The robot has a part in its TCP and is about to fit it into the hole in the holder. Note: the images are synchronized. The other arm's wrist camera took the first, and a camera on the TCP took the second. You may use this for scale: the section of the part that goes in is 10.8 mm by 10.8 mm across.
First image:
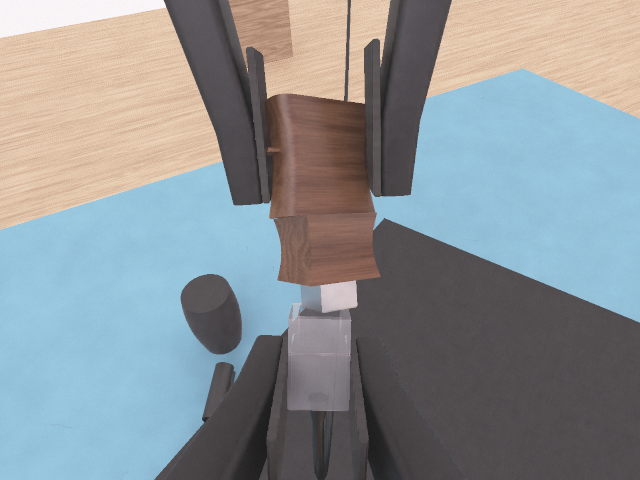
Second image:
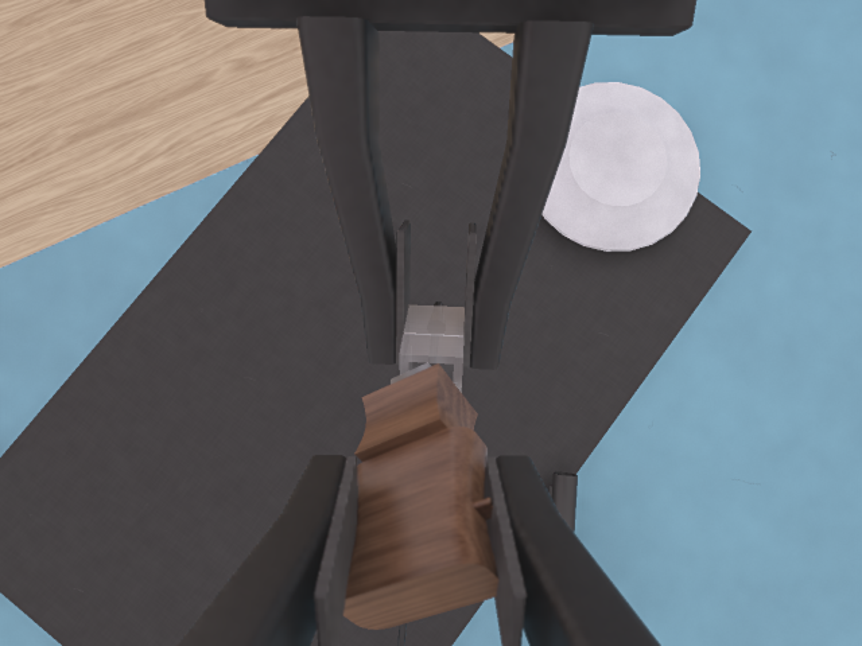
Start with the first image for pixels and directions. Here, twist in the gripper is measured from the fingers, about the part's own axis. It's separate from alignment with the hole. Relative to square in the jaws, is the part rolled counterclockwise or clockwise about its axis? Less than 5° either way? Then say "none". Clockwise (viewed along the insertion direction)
Counterclockwise
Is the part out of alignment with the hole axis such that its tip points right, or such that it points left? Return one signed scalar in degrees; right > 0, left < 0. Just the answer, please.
+4
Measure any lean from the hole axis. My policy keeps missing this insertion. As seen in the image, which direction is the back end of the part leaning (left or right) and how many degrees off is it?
Left, 4 degrees
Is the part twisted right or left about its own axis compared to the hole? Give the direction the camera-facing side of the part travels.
Right
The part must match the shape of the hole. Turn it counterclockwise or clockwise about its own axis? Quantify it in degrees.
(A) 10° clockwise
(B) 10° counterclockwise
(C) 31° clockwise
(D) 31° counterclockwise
C
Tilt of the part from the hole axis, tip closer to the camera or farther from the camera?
Closer
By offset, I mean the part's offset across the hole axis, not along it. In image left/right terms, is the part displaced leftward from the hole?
No
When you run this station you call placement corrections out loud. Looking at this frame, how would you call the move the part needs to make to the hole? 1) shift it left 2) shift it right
1
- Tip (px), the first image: [329, 307]
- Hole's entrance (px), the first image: [319, 310]
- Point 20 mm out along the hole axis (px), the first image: [321, 235]
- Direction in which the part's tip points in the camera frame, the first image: [0.06, 1.00, 0.02]
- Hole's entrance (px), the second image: [430, 380]
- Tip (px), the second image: [420, 383]
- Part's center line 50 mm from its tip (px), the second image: [419, 578]
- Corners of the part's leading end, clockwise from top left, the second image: [392, 378], [428, 362], [448, 388], [414, 403]
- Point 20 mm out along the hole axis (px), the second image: [424, 438]
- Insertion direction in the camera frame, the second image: [0.07, -0.54, 0.84]
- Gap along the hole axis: 0.0008 m
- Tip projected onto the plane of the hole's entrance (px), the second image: [421, 381]
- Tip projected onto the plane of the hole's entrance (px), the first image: [329, 310]
